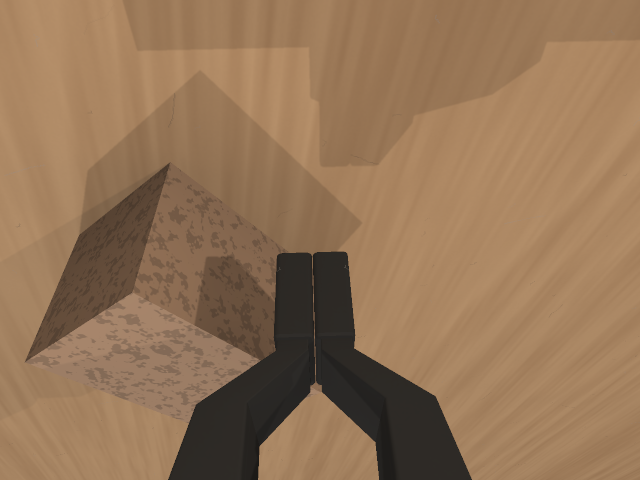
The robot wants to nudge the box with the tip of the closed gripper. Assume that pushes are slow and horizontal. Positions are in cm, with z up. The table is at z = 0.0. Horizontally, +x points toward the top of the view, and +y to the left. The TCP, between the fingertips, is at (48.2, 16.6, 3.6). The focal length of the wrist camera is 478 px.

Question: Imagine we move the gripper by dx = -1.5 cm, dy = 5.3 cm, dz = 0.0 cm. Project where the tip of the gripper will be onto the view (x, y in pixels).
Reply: (125, 319)

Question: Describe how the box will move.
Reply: It slides, and turns counterclockwise by about 45° (seen from above).
